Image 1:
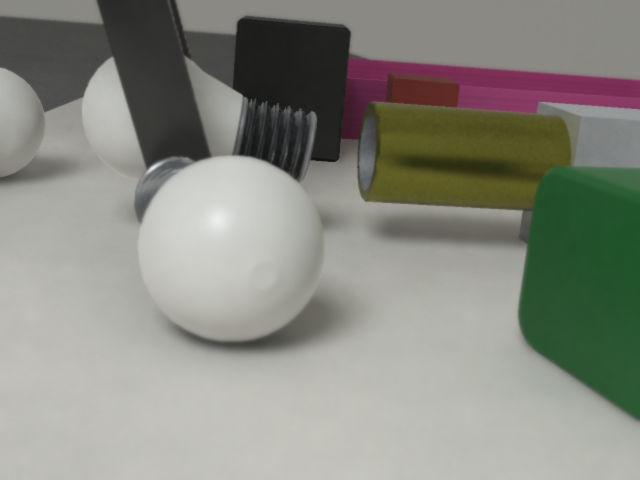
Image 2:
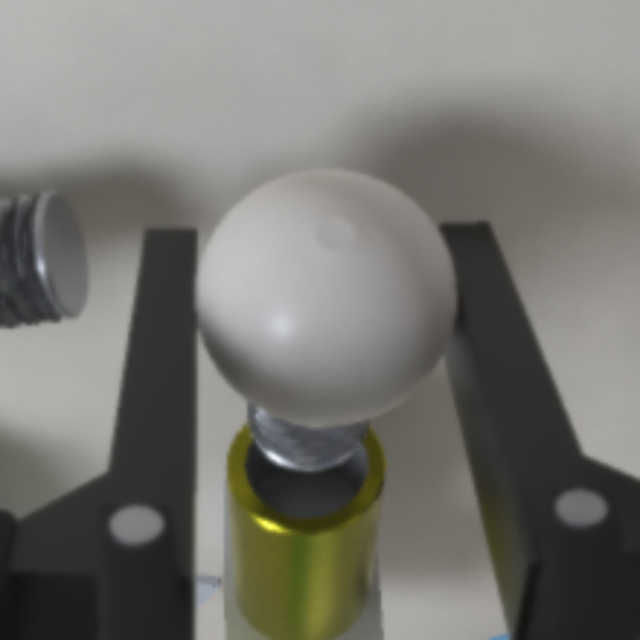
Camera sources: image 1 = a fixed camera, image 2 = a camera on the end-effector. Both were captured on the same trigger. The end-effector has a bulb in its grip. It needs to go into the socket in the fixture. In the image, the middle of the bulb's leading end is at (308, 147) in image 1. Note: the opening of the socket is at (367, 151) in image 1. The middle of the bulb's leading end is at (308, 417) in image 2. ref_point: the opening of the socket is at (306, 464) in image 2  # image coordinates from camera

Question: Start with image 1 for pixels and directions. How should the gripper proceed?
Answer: Swing the bulb's rear end 8° toward the bottom of the picture, pivoting on its leading end. Then guide it straight in.
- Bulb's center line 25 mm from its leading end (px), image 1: (199, 124)
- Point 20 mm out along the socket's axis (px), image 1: (280, 146)
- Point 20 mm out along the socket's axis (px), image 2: (308, 393)
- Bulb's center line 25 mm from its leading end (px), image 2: (320, 338)
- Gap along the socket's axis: 13.6 mm
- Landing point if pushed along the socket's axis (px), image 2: (306, 464)
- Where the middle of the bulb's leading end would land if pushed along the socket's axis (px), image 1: (367, 151)
